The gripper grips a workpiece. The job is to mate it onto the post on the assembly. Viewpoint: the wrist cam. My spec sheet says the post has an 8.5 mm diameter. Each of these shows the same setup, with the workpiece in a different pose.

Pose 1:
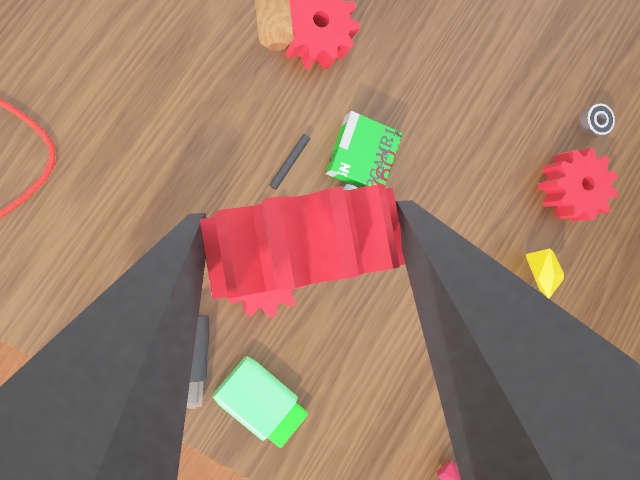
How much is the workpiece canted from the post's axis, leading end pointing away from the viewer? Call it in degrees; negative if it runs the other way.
-2
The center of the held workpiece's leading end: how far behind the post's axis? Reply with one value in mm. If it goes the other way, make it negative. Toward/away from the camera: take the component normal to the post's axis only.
5.3
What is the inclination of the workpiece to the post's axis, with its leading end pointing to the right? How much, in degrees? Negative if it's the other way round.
-4

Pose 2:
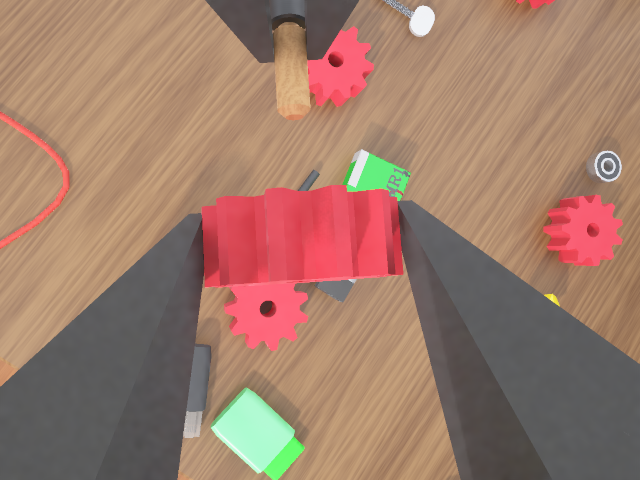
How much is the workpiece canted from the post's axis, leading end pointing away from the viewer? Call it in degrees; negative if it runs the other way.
0
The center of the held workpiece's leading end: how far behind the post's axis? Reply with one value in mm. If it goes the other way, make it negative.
0.0
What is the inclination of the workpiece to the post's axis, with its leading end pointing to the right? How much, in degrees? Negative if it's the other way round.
0

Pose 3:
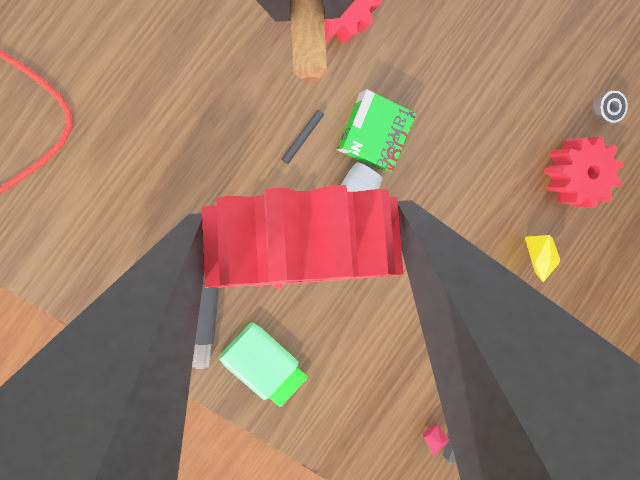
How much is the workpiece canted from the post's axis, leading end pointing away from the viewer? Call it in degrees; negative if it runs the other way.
8
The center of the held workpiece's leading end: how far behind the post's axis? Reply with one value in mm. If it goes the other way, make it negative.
-3.3
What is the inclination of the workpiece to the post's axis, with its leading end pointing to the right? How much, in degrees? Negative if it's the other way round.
0

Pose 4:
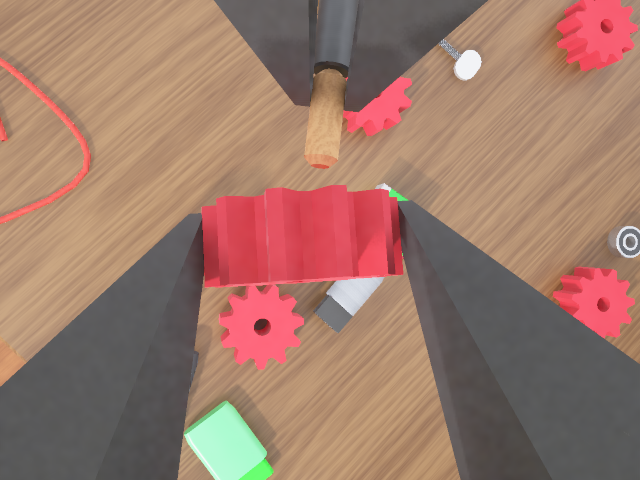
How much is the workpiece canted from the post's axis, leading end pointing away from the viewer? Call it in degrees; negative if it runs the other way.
0
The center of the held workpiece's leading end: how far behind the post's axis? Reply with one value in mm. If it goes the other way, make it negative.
2.3
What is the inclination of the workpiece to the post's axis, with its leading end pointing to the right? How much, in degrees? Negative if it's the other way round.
-10

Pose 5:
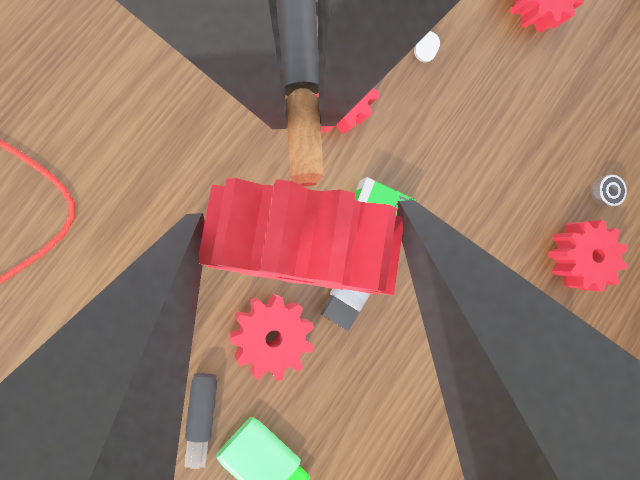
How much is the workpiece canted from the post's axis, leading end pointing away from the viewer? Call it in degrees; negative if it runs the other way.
1
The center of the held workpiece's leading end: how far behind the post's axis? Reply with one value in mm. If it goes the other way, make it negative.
-1.4
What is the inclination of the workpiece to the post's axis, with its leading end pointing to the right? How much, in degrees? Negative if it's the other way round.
13

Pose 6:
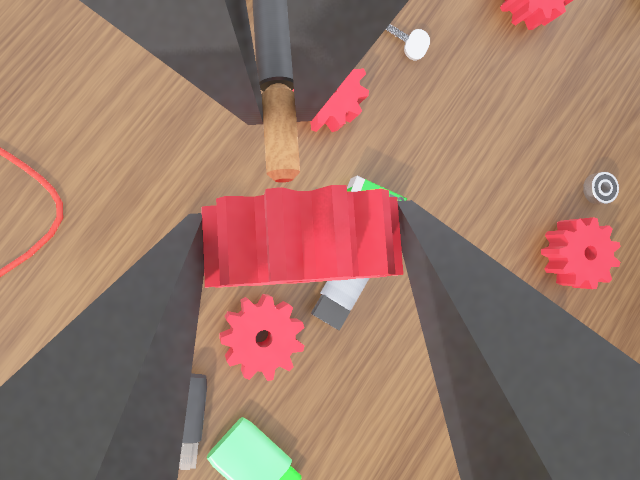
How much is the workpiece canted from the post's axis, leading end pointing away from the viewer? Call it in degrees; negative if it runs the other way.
0
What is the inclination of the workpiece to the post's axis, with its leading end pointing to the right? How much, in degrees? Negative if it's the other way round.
0
